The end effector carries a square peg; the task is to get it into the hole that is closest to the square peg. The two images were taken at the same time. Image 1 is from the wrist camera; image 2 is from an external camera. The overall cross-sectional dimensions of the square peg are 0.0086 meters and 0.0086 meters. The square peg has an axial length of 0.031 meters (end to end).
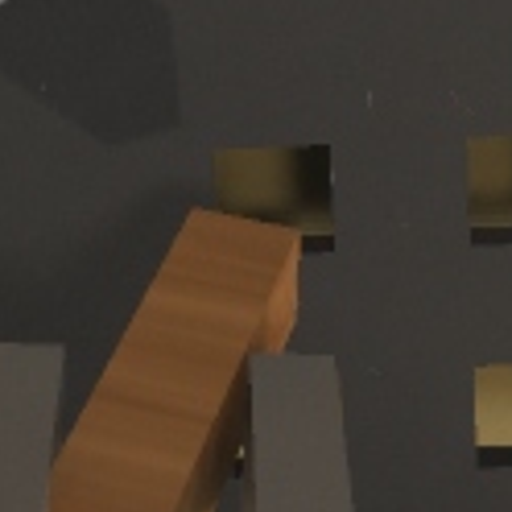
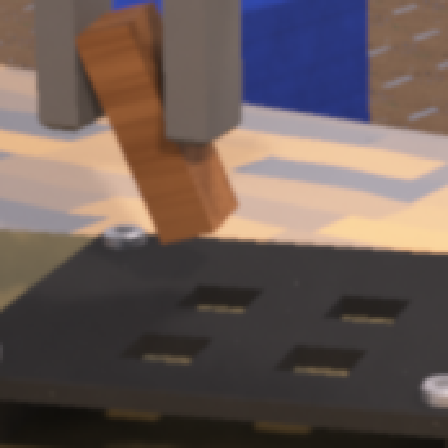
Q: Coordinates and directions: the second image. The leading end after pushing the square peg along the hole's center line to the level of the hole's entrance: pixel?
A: (204, 296)
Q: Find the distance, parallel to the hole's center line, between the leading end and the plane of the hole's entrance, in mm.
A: 10.4 mm
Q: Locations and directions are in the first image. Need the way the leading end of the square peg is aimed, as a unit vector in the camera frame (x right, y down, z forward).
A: [0.30, -0.38, 0.87]
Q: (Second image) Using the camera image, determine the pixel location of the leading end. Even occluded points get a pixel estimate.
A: (200, 224)
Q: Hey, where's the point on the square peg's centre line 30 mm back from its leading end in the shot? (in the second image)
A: (116, 25)
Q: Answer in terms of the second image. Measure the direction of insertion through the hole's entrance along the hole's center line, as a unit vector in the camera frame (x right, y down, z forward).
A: [0.02, 0.93, 0.37]
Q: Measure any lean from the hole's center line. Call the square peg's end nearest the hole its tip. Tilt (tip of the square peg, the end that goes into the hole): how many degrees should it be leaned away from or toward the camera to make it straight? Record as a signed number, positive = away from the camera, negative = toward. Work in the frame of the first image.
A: 9.6°
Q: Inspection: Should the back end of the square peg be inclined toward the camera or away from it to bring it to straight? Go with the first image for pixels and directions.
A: The back end should be inclined 9.6° toward the camera.
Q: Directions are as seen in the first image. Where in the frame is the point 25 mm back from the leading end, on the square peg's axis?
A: (134, 493)
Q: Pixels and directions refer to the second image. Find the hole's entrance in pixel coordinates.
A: (220, 298)
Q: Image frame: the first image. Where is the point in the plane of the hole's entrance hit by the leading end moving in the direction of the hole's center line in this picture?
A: (245, 201)
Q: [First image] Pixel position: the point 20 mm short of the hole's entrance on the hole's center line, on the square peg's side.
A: (276, 328)
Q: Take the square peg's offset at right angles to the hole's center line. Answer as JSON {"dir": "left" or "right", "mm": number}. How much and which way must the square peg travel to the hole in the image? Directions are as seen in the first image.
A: {"dir": "right", "mm": 2.4}
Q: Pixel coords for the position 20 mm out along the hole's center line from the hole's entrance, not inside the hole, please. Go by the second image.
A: (213, 158)
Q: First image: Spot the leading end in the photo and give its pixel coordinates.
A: (244, 263)
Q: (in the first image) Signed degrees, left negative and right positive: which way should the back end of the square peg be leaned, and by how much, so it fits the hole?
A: +16.8°
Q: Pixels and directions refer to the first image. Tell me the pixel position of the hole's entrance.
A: (273, 201)
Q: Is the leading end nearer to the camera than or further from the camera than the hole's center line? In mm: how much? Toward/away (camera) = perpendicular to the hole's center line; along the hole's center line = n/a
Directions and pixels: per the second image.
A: further, 0.9 mm
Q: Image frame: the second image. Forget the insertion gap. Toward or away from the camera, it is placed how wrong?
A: Too far away from the camera
